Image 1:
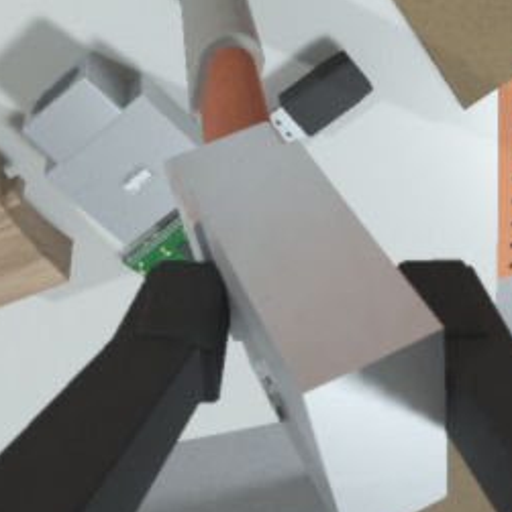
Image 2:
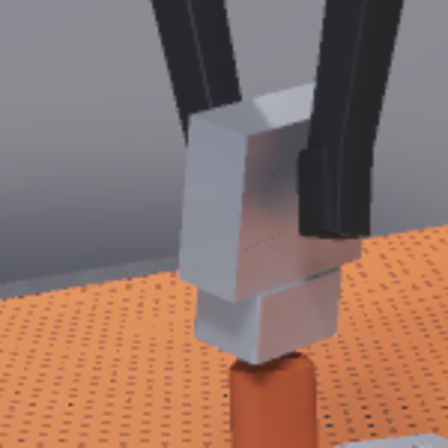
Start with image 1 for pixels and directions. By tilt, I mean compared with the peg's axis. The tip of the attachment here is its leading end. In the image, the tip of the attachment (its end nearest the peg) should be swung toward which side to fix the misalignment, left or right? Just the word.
right
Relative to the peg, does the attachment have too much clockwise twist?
No.
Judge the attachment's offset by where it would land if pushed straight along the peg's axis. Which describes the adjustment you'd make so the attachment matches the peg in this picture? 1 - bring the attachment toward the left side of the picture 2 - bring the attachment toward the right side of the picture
2
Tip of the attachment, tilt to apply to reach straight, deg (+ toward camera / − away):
-5°
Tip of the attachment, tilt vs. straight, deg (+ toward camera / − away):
5°
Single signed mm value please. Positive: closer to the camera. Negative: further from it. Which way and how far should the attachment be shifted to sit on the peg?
-0.9
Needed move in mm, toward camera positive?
-0.9 mm
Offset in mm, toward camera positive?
0.9 mm
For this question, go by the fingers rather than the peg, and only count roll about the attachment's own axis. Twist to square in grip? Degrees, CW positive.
+8°
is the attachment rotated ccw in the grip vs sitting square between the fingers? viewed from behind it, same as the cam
yes
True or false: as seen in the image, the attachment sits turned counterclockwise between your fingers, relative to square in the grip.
True
